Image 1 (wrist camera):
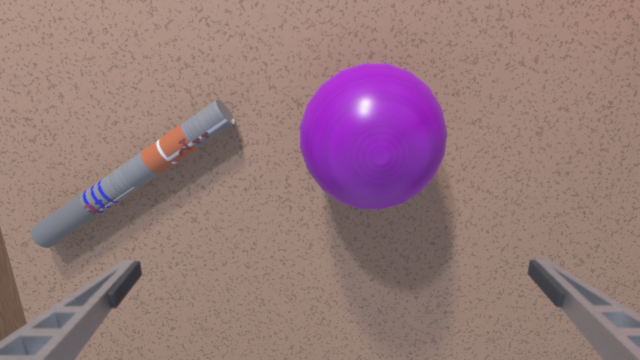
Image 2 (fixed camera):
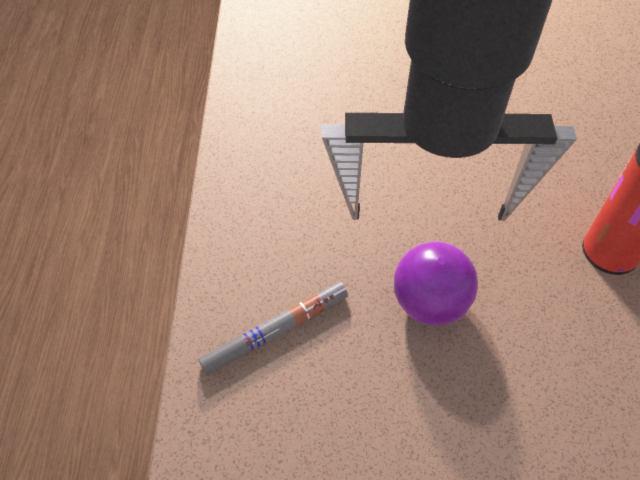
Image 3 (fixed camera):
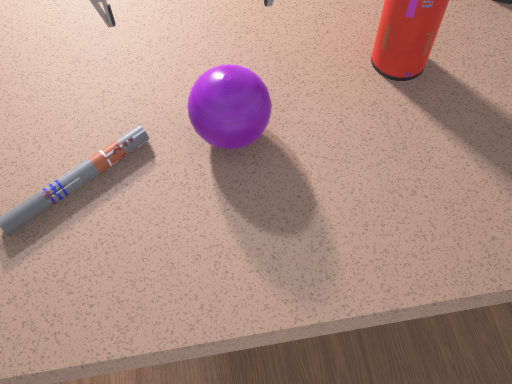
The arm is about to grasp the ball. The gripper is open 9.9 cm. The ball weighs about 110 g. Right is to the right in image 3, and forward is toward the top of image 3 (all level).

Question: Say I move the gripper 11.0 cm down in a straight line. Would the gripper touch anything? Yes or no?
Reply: Yes
